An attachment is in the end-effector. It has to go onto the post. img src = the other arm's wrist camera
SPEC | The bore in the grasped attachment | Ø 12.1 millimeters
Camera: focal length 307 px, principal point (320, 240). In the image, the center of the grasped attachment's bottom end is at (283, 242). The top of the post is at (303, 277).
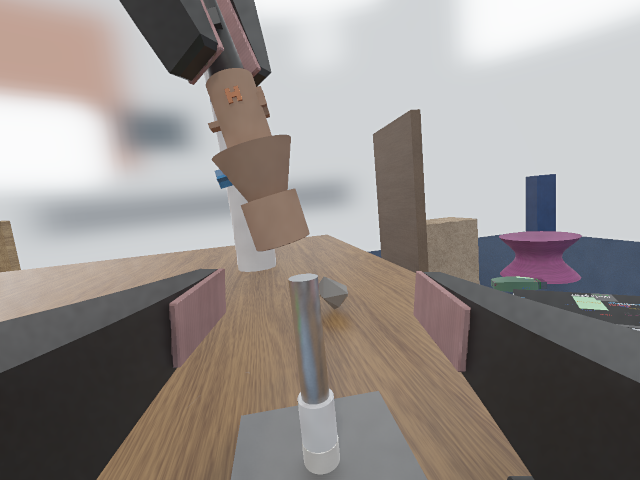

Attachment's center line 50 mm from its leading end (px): (240, 114)
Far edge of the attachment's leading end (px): (283, 238)
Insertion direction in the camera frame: [0.09, 0.99, 0.13]
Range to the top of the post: 11.7 cm
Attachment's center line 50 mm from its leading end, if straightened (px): (268, 109)
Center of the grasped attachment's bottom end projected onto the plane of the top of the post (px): (287, 275)

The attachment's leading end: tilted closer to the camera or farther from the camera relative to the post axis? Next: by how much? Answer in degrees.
0 degrees

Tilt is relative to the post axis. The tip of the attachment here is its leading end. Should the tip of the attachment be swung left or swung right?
It should be swung left.

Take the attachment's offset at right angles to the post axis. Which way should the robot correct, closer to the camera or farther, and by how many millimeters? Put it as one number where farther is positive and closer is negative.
-6.9 mm

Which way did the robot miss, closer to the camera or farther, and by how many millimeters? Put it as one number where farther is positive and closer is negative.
+6.9 mm
